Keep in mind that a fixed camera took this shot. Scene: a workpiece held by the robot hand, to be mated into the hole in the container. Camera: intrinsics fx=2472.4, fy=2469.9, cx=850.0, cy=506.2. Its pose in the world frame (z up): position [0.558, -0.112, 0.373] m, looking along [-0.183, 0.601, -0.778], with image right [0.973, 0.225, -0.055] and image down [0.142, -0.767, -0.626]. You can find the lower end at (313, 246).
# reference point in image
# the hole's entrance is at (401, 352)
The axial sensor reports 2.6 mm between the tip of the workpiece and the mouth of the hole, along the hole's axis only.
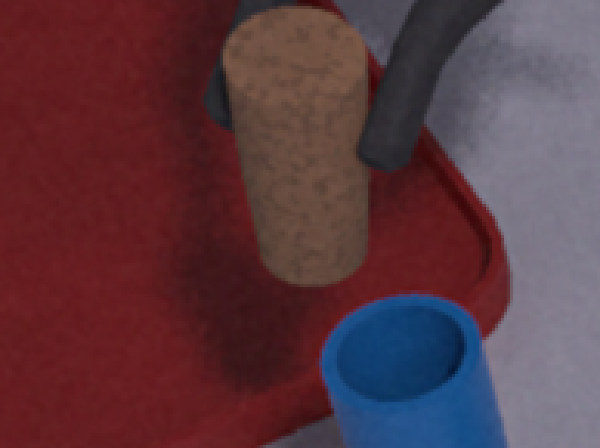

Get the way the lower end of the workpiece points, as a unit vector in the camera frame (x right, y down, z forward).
[-0.11, 0.58, 0.81]
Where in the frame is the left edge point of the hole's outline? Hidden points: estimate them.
(337, 370)
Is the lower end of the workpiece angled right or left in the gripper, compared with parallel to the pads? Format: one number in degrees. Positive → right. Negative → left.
-9
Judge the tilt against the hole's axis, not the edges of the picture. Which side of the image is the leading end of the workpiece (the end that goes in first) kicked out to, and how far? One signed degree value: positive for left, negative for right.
8°
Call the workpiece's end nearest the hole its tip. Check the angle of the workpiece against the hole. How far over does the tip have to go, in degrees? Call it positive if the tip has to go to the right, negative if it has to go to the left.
+8°
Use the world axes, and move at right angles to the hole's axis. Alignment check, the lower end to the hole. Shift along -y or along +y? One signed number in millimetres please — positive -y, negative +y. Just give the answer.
17
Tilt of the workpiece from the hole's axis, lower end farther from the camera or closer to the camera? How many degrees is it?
farther, 6°
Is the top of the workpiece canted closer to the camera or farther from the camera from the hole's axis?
closer
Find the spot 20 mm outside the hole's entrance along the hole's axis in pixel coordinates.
(374, 260)
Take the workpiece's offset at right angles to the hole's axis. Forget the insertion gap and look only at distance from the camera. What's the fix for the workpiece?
Move it toward the camera.
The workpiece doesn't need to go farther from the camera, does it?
No, it doesn't.
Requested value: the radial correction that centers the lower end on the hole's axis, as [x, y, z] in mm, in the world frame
[20.1, -16.9, 0.0]
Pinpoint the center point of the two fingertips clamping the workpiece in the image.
(300, 144)
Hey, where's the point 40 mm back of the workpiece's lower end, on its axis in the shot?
(295, 61)
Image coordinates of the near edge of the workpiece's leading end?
(324, 285)
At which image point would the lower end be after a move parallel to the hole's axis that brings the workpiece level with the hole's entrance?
(317, 258)
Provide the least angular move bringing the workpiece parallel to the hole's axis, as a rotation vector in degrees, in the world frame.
[-1, -10, 0]
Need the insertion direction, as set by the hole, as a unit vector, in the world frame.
[0.00, 0.00, -1.00]
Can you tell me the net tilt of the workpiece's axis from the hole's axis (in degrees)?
10°
